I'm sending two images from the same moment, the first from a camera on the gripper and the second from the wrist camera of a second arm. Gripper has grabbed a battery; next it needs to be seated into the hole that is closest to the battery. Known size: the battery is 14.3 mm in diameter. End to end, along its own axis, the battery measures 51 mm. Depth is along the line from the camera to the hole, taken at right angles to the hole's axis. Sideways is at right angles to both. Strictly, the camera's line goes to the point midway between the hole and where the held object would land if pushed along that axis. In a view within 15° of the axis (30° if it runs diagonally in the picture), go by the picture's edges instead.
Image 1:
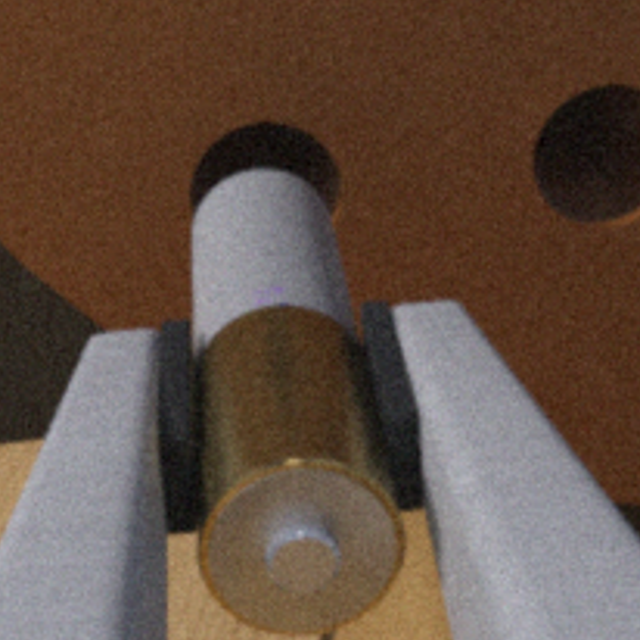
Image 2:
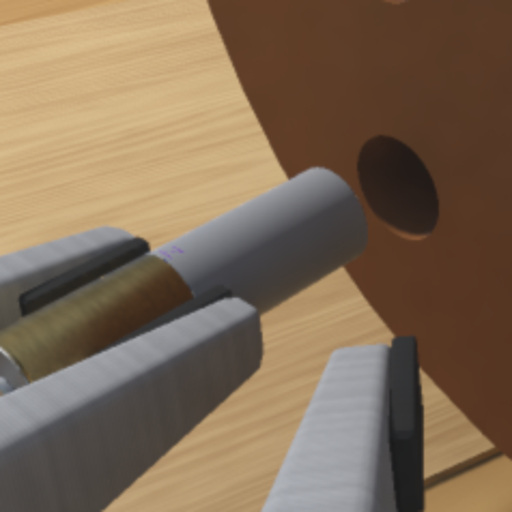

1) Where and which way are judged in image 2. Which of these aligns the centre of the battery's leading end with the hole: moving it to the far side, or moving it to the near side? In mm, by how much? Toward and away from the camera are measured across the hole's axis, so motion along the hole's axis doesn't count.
near side, 0.2 mm
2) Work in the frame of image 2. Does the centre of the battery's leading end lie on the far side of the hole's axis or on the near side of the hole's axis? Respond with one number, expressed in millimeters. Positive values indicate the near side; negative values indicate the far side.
-0.2
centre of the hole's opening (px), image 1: (266,194)
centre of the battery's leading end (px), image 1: (262,233)
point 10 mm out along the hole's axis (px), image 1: (271,233)
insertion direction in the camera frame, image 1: [-0.06, -0.29, 0.96]
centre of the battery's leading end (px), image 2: (334,212)
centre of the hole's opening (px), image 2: (397,188)
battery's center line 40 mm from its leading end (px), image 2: (87,351)
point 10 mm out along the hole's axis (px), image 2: (348,215)
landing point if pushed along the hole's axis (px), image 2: (392,181)
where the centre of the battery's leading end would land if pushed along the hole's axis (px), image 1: (257,188)
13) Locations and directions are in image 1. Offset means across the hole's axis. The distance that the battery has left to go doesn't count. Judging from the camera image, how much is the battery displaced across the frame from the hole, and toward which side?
0.9 mm toward the left
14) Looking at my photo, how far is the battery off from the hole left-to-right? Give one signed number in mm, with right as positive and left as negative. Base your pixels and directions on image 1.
-0.9 mm
